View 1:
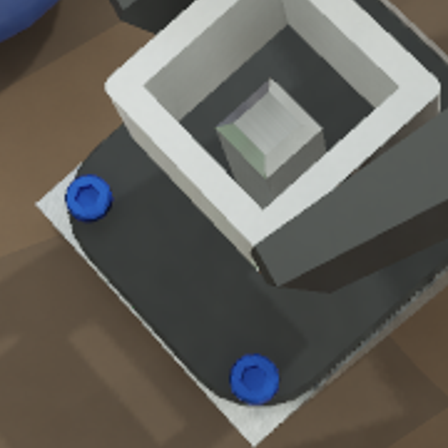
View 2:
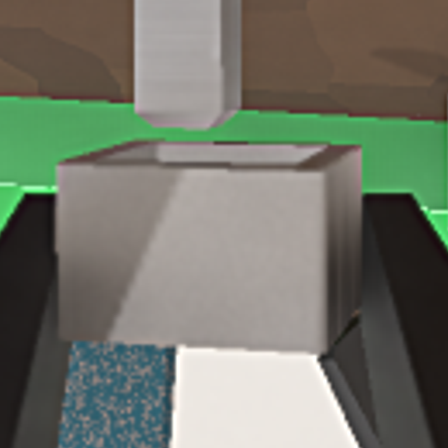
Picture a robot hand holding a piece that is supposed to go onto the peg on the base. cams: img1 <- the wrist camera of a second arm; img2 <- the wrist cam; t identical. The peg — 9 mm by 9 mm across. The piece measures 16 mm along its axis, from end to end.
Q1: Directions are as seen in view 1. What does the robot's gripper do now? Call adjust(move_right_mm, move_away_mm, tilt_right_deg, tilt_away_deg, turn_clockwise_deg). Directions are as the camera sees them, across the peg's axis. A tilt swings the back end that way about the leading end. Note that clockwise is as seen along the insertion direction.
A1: adjust(-1.4, 2.7, 0, 0, 0)
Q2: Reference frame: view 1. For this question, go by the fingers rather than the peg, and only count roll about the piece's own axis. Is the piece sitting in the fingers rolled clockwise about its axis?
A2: No
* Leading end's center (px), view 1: [282, 134]
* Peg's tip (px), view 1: [267, 123]
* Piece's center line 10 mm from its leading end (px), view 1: [274, 106]
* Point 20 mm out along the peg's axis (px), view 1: [250, 63]
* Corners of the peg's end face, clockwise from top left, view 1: [233, 123], [268, 91], [300, 124], [265, 155]
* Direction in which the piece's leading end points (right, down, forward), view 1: [0.19, 0.29, 0.94]
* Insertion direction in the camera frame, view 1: [0.19, 0.29, 0.94]
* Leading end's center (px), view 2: [218, 152]
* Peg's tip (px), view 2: [188, 126]
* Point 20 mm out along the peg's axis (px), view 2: [188, 327]
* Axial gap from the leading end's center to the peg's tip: 2.6 mm
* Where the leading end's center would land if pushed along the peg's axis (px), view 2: [217, 126]
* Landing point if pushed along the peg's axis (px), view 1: [284, 141]
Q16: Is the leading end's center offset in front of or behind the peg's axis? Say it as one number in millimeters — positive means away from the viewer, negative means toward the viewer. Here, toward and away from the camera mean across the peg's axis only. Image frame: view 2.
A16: -0.7
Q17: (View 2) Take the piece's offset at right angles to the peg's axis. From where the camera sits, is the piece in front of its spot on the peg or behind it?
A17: in front
